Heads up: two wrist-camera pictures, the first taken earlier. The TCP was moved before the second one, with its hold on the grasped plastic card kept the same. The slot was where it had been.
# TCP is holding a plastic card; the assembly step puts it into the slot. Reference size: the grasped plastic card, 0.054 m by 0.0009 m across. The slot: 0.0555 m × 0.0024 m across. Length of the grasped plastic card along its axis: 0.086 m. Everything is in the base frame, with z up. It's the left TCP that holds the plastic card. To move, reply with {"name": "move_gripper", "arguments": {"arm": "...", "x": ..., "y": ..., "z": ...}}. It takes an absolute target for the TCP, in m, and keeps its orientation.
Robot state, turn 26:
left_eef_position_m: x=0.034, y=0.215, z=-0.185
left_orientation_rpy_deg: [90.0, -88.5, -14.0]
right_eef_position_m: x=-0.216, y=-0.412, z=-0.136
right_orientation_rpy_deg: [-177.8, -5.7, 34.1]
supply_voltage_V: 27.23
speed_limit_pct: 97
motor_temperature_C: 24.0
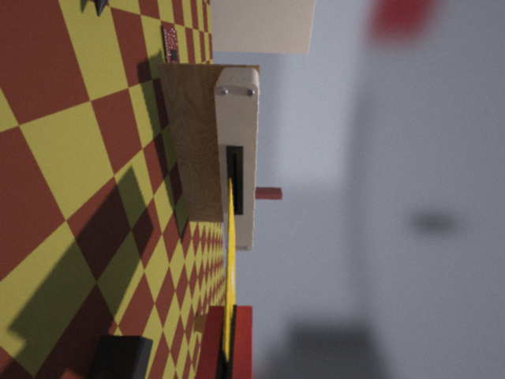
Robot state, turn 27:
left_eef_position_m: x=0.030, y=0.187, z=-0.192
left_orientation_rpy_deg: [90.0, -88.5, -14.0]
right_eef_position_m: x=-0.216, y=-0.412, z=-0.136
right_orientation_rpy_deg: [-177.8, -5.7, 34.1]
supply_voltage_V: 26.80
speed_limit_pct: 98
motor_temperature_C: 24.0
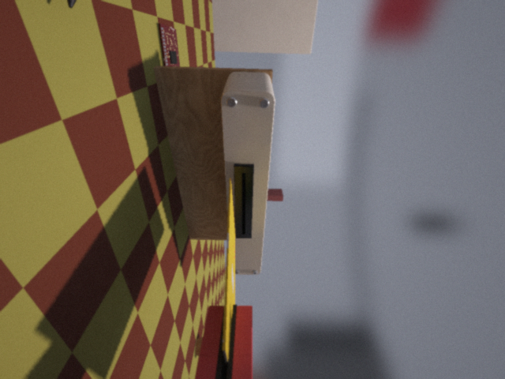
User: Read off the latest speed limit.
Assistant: 98%

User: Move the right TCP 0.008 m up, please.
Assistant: {"name": "move_gripper", "arguments": {"arm": "right", "x": -0.216, "y": -0.412, "z": -0.128}}

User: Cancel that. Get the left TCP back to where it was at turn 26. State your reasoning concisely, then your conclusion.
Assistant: Now at x=0.030, y=0.187, z=-0.192
Move by x=0.004, y=0.028, z=0.007
x: 0.030 + 0.004 = 0.034
y: 0.187 + 0.028 = 0.215
z: -0.192 + 0.007 = -0.185
Final answer: {"name": "move_gripper", "arguments": {"arm": "left", "x": 0.034, "y": 0.215, "z": -0.185}}
